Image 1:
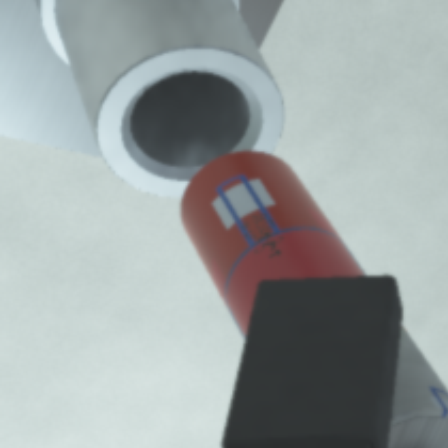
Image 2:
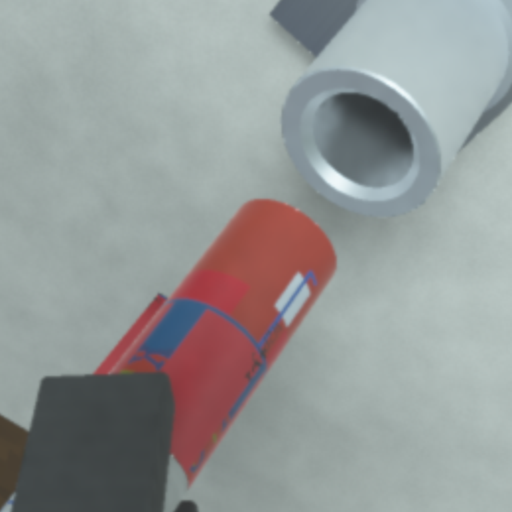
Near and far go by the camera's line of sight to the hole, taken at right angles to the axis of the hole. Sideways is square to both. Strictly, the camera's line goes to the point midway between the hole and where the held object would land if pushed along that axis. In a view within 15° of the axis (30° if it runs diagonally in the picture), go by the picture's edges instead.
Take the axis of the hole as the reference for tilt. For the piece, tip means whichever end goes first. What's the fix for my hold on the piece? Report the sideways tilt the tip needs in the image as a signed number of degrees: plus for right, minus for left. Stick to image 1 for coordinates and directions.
4°
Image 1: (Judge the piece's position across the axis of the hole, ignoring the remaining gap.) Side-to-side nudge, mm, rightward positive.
-2.0 mm
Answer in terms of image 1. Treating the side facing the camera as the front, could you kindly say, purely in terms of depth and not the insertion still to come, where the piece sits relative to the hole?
In front of it
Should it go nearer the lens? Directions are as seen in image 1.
No
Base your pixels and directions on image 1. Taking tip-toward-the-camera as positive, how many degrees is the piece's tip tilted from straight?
-6 degrees
